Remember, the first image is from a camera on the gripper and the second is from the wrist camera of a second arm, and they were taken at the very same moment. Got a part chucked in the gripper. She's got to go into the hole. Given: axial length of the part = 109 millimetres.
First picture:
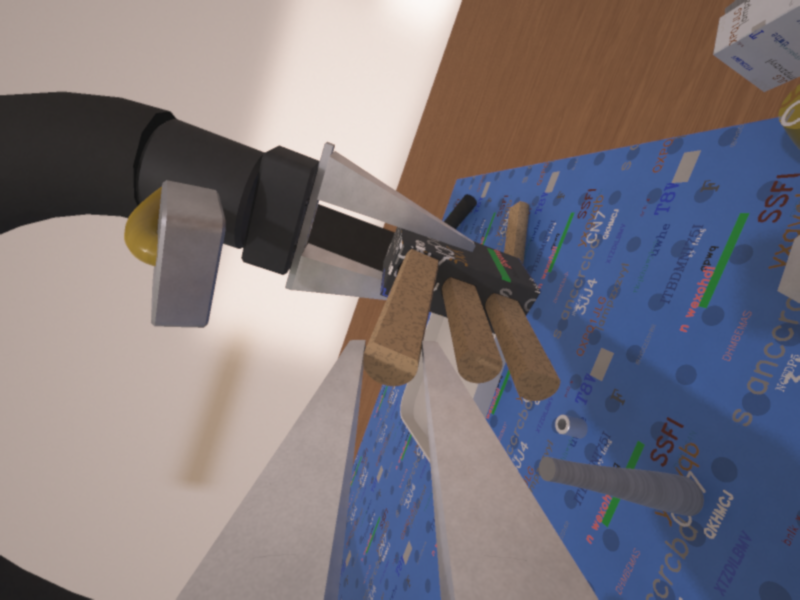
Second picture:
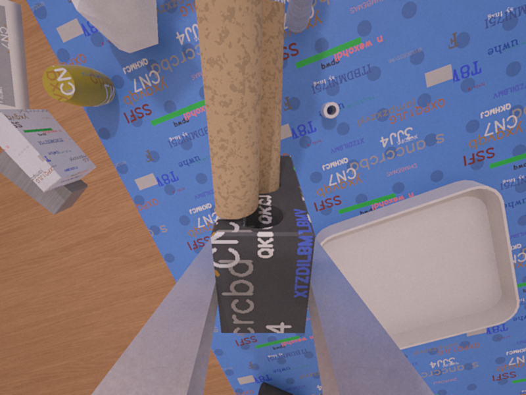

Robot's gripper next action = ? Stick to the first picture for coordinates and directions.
Tilt the part's tail end 9 degrees to the right and 2 degrees further from the camera, pivoting on its tip. Shift the part 5 mm to the left and 10 mm further from the camera. Then push it straight in.
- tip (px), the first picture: x=421, y=263
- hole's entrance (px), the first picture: x=414, y=274
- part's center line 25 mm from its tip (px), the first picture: x=416, y=278
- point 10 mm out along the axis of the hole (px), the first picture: x=414, y=281
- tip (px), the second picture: x=233, y=202
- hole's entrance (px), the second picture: x=258, y=213
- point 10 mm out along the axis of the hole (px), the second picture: x=258, y=193
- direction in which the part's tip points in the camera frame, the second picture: [-0.03, 0.81, 0.58]
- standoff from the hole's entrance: 5 mm
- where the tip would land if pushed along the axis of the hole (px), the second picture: x=234, y=213
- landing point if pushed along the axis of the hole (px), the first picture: x=420, y=260
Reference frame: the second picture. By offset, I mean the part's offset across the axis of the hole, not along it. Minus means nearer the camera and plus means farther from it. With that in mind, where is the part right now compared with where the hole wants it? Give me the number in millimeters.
+1 mm
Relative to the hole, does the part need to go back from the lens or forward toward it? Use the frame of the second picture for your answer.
Forward toward the lens, 1 mm.
